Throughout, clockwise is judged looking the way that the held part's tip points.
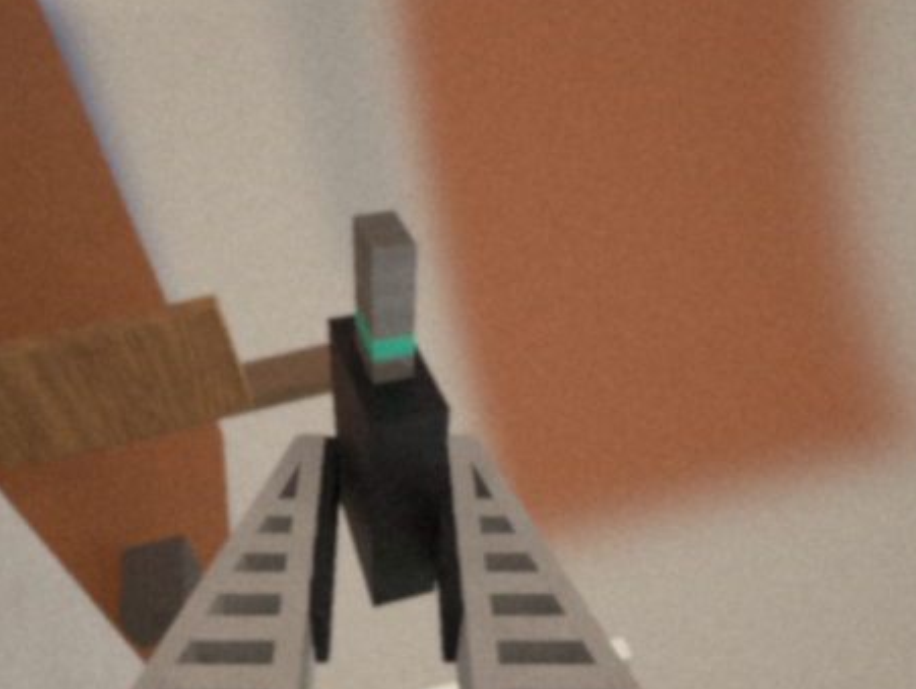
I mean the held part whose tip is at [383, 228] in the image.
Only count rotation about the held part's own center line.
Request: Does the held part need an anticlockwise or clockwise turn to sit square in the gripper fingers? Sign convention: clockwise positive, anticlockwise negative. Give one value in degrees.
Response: -16.1
